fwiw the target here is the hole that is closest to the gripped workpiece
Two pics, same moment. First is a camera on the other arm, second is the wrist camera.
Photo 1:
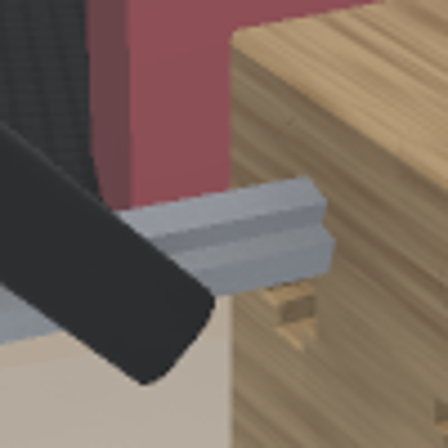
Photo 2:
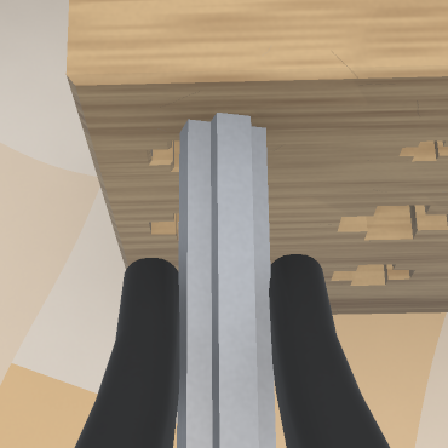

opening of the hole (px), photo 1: (288, 293)
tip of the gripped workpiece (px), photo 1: (308, 226)
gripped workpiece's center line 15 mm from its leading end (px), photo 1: (189, 250)
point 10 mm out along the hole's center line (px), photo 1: (213, 313)
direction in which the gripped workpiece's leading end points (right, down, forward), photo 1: [0.84, -0.22, 0.49]
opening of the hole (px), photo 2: (190, 156)
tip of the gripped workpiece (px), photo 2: (222, 130)
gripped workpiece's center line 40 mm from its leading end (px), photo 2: (226, 435)
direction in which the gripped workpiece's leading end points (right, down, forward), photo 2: [0.01, -0.88, 0.48]
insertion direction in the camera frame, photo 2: [-0.01, -0.89, 0.45]
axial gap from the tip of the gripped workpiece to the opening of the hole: 0 mm
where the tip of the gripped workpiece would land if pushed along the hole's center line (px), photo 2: (222, 128)
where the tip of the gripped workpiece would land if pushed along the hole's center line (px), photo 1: (311, 225)
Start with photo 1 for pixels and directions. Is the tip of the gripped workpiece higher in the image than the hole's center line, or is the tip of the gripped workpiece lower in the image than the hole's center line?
higher
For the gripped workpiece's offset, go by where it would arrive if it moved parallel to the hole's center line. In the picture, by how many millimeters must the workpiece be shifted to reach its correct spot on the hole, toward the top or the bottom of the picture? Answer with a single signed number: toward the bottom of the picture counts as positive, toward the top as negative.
+7 mm
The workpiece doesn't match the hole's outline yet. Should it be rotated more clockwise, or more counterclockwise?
It should be rotated more counterclockwise.
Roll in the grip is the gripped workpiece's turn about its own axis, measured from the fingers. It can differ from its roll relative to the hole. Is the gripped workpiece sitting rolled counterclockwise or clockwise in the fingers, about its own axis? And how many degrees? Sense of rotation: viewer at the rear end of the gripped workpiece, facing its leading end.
clockwise, 16 degrees
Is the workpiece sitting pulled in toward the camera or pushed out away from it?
Pulled in toward the camera, 10 mm.
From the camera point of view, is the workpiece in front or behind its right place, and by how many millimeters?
In front, 10 mm
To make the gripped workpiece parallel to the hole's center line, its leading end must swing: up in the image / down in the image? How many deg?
up, 2 degrees
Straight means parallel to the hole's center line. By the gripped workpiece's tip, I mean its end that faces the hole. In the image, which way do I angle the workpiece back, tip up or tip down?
Tip up
